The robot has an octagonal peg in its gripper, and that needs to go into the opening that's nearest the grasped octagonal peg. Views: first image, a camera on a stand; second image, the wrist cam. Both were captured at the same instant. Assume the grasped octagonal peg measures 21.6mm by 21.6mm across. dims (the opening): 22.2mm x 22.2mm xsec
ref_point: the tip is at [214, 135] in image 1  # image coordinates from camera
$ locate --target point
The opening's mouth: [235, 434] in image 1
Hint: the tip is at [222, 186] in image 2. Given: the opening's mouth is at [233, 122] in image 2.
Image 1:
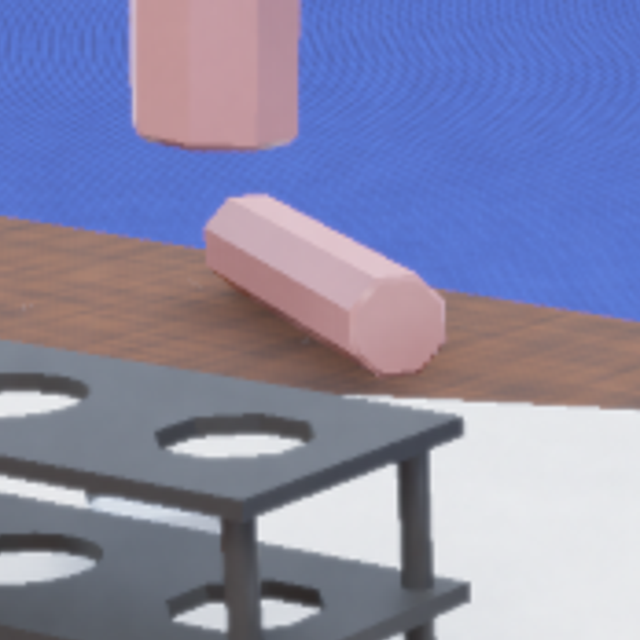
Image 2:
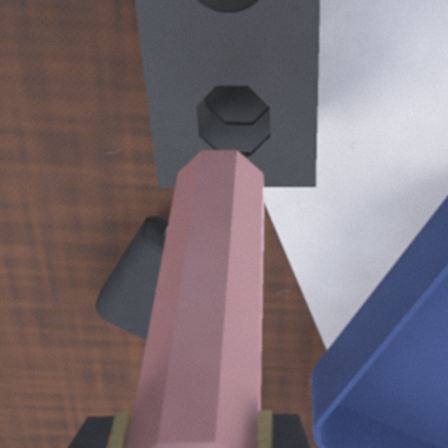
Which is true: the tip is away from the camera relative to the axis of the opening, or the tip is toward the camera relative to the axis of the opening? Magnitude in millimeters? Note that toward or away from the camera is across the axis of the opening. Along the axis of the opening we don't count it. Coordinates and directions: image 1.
Toward, 1.0 mm

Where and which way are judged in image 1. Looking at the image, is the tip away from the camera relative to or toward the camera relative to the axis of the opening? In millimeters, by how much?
Toward, 1.0 mm

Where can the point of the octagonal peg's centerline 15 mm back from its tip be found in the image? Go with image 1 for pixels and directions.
[214, 25]

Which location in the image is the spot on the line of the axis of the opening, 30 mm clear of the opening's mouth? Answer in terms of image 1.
[222, 225]

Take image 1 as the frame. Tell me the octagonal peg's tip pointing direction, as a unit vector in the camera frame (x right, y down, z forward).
[-0.07, 0.90, 0.42]

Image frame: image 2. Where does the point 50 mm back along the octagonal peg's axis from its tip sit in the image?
[209, 309]

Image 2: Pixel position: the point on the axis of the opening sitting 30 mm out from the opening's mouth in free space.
[228, 164]

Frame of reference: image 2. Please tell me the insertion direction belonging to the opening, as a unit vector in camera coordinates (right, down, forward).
[-0.04, -0.63, 0.78]

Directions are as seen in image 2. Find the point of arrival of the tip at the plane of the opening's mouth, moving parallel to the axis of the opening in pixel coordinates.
[230, 123]

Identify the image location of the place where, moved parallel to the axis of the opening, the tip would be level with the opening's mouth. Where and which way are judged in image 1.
[233, 436]

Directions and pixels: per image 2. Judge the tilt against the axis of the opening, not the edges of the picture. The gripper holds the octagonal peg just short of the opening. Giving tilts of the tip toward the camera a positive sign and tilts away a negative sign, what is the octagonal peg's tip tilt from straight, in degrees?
+4°

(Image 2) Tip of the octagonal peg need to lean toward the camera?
No
